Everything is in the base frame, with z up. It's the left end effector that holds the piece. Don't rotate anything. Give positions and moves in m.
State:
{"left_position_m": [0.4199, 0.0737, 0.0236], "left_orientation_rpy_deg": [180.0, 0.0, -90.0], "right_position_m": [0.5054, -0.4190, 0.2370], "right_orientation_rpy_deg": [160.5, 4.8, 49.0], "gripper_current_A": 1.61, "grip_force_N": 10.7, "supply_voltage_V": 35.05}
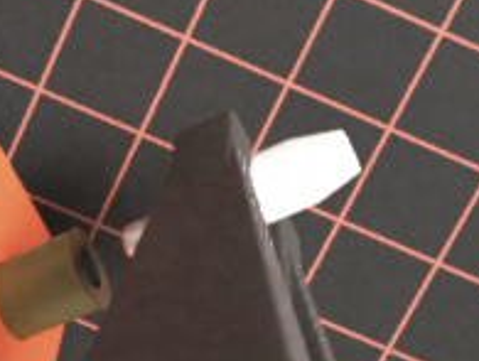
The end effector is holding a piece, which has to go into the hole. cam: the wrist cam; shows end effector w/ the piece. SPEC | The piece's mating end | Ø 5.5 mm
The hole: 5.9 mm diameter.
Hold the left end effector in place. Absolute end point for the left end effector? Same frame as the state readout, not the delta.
[0.4199, 0.0737, 0.0236]
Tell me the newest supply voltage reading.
35.05 V
